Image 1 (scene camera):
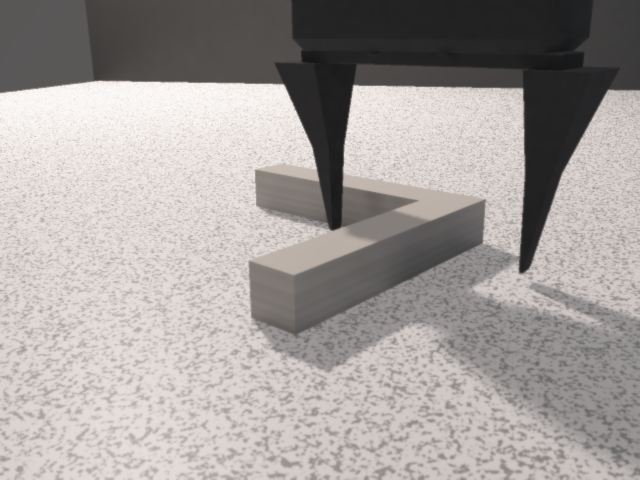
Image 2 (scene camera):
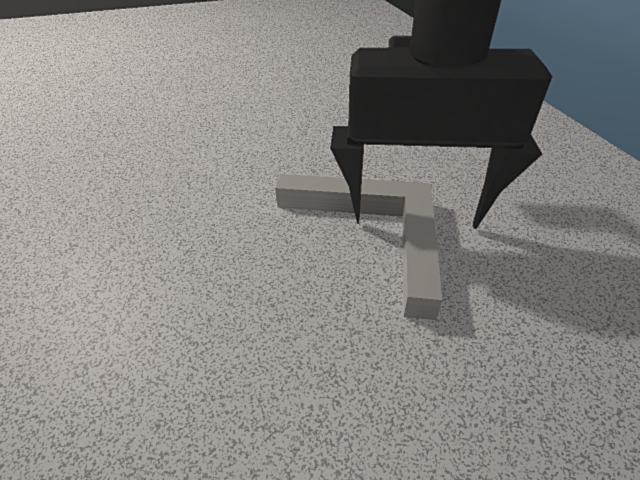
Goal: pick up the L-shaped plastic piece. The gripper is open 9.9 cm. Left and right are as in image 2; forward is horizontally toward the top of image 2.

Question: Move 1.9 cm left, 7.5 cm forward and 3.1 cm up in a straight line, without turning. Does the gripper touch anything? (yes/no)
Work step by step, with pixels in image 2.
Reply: Path of the gripper's tip: [415, 224] to [387, 150]
Height above the table: 0.4 cm to 3.5 cm
After 1.5 cm, a finger hits the L-shaped plastic piece at [355, 193].
Answer: yes
